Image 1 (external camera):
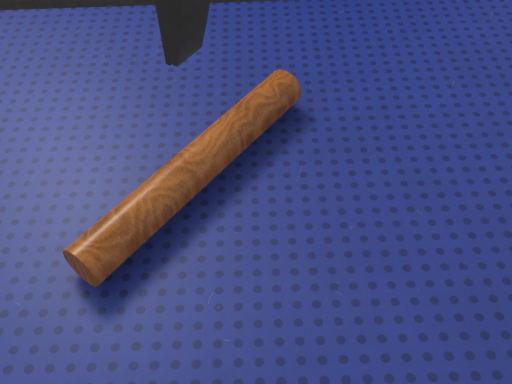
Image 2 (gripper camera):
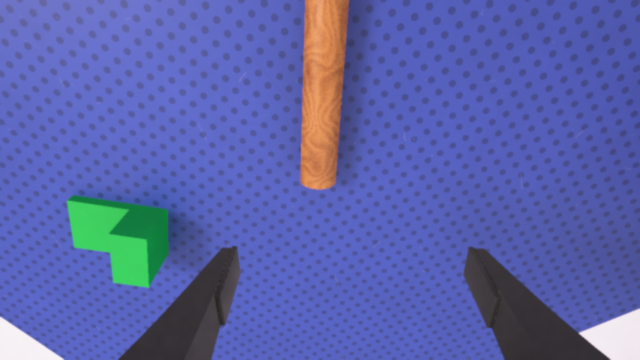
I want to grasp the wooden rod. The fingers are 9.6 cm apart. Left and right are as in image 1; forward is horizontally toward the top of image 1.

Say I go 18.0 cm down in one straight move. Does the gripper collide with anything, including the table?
Yes
